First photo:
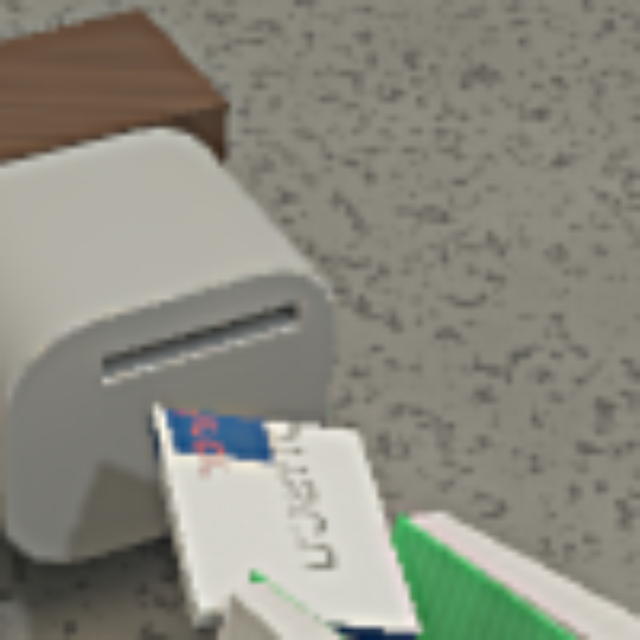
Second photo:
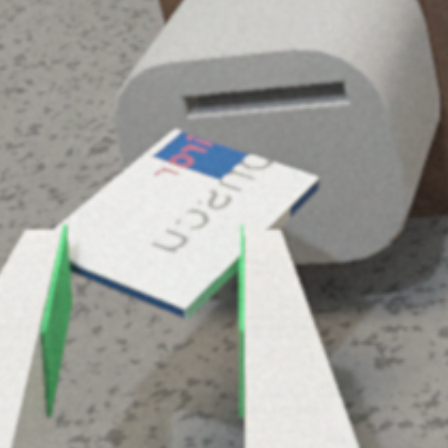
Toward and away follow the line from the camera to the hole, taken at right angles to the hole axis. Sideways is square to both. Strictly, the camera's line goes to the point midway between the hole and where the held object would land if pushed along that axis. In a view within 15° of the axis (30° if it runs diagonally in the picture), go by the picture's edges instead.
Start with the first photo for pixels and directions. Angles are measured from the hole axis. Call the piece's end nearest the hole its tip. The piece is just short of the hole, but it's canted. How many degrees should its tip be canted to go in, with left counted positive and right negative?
+15°

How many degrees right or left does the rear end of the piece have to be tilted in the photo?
15° right.

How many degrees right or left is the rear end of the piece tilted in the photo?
15° left.

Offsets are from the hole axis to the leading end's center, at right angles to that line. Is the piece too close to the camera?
No.

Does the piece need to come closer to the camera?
Yes.

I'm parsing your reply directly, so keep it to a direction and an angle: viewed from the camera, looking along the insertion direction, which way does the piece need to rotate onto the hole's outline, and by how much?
counterclockwise 13°

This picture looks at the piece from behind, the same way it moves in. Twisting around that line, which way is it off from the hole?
Clockwise.

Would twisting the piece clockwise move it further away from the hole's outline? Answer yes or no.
Yes

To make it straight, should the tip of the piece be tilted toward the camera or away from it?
The tip should be tilted 10° toward the camera.

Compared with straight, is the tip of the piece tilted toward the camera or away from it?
The tip is tilted 10° away from the camera.

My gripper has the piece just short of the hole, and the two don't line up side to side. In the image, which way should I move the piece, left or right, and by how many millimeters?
Right, 1.4 mm

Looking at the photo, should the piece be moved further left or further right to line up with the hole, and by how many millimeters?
Further right, 1.4 mm
